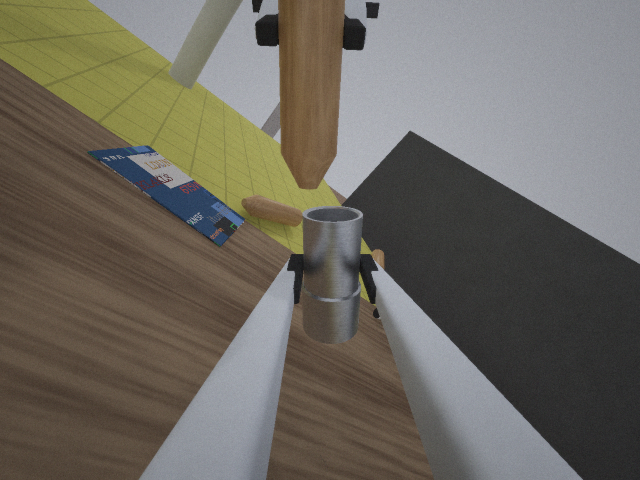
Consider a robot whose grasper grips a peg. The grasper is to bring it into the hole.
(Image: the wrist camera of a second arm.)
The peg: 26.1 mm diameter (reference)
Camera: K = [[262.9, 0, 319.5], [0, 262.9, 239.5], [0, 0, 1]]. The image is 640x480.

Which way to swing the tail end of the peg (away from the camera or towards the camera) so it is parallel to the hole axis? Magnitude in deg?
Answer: 1° towards
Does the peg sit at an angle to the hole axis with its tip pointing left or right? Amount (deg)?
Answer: 2° left
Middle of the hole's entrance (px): (332, 213)
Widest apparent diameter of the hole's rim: 52 px
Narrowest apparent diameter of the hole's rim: 14 px
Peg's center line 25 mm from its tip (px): (309, 132)
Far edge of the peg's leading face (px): (308, 186)
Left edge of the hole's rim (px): (306, 213)
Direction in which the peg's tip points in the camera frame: [-0.04, 0.93, 0.36]
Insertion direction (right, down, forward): [0.00, 0.93, 0.37]
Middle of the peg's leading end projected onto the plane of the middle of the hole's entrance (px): (308, 214)
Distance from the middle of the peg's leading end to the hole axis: 12.4 mm
